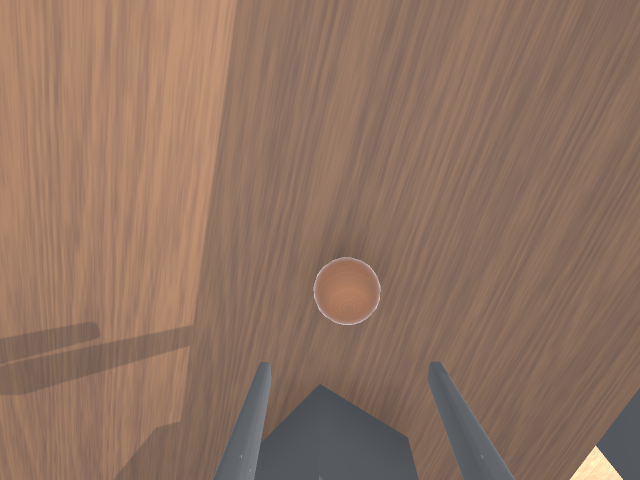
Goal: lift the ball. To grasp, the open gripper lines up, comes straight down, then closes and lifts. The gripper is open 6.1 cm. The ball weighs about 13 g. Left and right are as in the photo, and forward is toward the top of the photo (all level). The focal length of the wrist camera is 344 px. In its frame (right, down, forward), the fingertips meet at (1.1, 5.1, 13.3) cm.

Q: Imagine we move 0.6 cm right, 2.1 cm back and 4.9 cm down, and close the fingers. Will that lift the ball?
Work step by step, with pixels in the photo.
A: Open fingertips: (295, 336) and (408, 336)
Their height above the table: 2.0 cm
Way in: clear.
Between the pads: nothing. They close 0.4 cm to the side of it.
Answer: No
